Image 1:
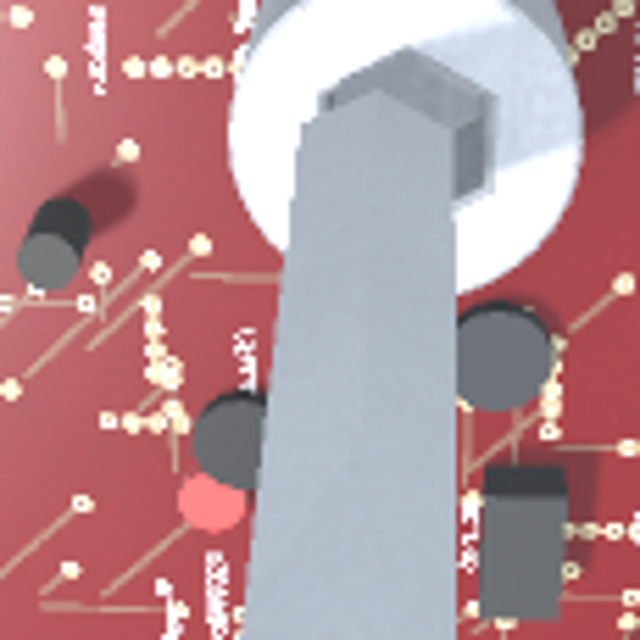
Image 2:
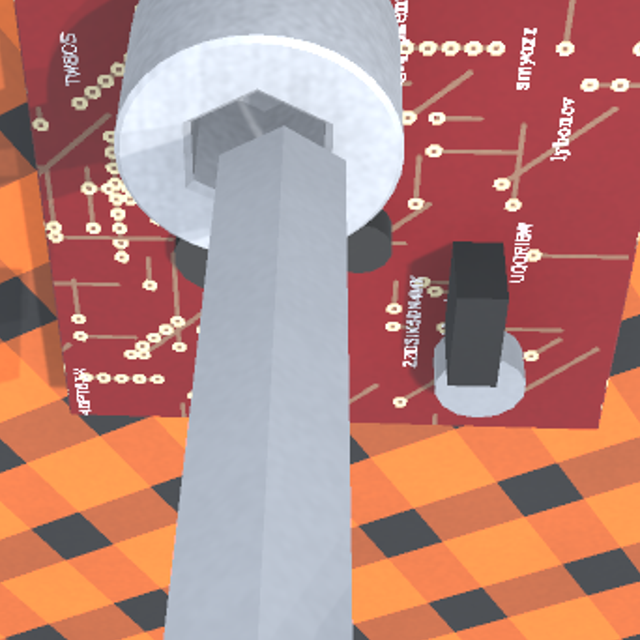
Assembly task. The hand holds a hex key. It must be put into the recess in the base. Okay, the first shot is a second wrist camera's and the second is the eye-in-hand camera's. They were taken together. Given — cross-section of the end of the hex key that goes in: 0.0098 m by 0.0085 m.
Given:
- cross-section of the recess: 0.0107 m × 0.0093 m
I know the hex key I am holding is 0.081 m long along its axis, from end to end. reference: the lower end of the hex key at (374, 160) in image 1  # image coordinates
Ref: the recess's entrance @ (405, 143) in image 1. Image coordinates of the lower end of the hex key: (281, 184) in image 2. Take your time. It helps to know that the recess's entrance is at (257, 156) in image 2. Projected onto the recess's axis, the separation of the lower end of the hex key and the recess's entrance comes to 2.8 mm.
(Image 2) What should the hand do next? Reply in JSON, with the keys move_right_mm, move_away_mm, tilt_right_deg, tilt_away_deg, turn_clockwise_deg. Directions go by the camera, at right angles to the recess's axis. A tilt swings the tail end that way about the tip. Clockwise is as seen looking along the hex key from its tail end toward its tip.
{"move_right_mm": -1.7, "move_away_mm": 0.0, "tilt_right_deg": 0, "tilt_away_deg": 10, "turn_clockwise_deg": -2}
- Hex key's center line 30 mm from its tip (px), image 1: (355, 525)
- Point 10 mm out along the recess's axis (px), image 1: (403, 212)
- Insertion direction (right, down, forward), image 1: [0.10, -0.40, 0.91]
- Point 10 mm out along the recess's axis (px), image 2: (251, 255)
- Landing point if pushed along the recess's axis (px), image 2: (282, 157)
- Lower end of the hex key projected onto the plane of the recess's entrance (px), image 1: (375, 142)
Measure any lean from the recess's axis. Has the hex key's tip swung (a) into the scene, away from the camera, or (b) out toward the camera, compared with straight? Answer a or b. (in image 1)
b
